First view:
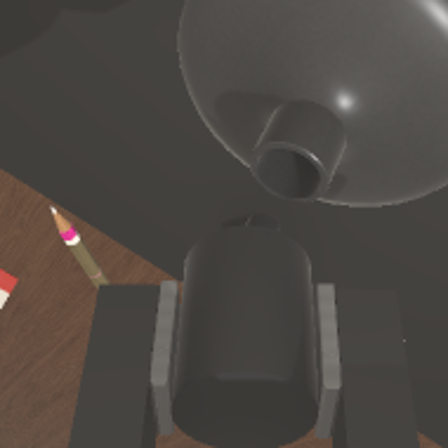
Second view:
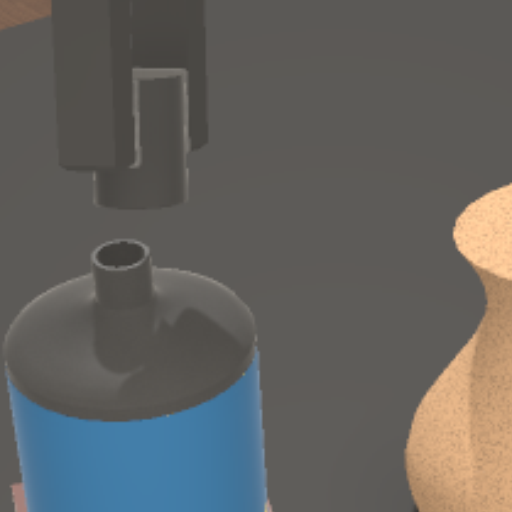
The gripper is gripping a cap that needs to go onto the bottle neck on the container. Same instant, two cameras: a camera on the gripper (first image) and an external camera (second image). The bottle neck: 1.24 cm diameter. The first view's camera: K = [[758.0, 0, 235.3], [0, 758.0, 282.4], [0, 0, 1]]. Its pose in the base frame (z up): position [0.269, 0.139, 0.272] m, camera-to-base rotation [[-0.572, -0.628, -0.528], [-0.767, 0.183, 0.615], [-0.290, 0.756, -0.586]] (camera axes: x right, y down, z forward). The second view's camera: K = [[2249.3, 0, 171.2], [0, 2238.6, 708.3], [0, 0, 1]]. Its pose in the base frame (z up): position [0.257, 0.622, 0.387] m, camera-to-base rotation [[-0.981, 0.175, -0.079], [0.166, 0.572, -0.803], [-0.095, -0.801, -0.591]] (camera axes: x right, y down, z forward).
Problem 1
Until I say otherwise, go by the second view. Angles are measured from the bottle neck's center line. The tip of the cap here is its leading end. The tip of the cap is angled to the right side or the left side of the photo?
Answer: It is angled to the left side.

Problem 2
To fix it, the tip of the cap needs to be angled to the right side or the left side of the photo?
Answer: It needs to be angled to the right side.

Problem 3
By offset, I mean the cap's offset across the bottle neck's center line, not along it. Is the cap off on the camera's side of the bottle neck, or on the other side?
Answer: the camera's side

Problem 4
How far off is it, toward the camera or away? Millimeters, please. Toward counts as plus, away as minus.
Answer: +4.5 mm

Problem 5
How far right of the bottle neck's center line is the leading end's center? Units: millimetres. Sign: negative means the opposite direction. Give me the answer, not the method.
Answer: 5.2

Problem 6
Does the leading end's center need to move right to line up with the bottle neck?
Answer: No

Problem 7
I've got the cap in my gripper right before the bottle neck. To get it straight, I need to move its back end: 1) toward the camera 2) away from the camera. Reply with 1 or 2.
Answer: 1

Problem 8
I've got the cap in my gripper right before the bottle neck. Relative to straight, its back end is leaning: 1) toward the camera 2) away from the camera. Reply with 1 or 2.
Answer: 2
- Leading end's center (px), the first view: (247, 269)
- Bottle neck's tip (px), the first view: (288, 174)
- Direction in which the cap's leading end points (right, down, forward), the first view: [0.03, -0.75, 0.66]
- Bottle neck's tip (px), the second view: (120, 254)
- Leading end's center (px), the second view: (141, 202)
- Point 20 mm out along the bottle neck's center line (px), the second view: (111, 166)
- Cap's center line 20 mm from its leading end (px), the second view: (137, 99)
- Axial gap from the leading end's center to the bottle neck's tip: 13.8 mm
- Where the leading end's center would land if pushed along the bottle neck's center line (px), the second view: (147, 263)
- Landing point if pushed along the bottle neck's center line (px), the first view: (279, 201)
